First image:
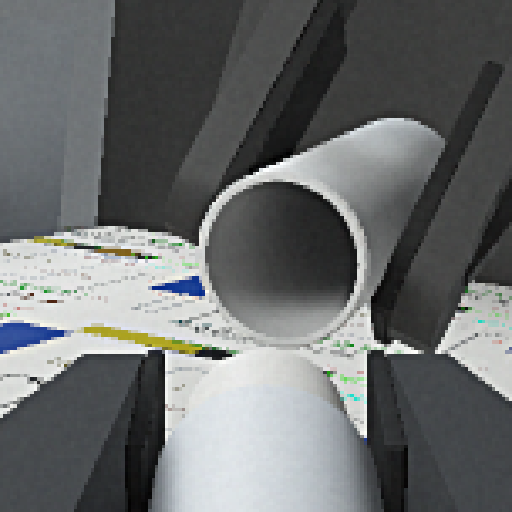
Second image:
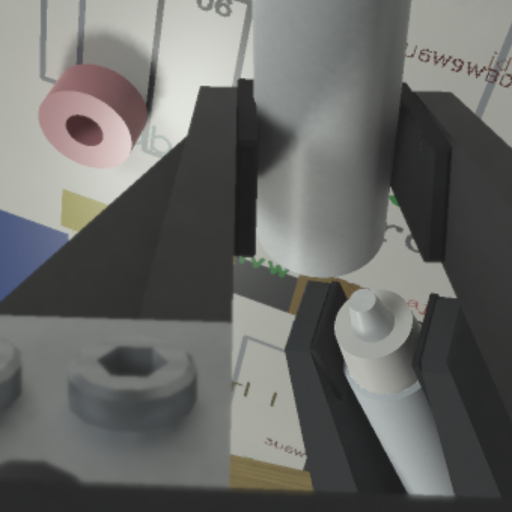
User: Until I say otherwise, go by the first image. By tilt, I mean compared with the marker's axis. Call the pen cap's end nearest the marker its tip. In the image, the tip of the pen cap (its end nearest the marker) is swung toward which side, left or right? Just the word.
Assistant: left

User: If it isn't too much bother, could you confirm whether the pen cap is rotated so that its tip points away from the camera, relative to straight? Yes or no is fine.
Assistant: No

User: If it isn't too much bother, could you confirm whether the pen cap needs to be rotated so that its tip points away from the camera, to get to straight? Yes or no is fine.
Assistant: Yes

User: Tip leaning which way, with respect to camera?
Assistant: Toward the camera.

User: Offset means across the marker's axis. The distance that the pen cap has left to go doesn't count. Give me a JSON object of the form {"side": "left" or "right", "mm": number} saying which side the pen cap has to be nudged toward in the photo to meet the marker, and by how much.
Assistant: {"side": "left", "mm": 1.4}

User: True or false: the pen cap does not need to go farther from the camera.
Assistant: False
